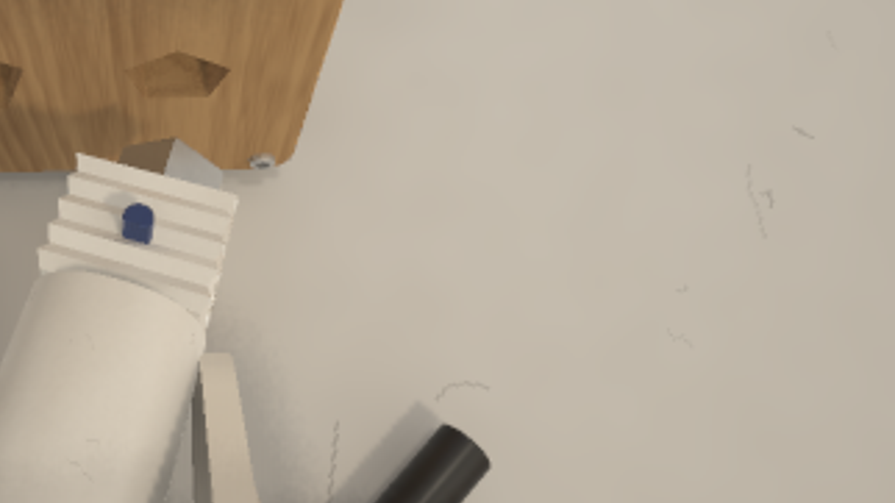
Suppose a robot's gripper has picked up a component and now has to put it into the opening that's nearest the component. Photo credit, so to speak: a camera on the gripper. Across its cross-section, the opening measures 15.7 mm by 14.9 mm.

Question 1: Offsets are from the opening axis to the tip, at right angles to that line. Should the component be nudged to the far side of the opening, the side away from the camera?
Yes
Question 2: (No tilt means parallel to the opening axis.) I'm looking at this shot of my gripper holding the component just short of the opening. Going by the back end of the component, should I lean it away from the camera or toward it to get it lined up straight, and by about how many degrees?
Away from the camera, 13.7°
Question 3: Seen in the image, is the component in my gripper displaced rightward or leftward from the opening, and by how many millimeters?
Leftward, 0.9 mm
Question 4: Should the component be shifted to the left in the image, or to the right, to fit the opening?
It should be shifted to the right.
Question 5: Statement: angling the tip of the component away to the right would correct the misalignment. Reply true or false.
false
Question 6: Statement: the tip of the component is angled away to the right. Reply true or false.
true
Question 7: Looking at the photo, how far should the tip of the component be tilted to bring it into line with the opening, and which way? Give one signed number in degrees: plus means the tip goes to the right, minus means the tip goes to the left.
-15.8°
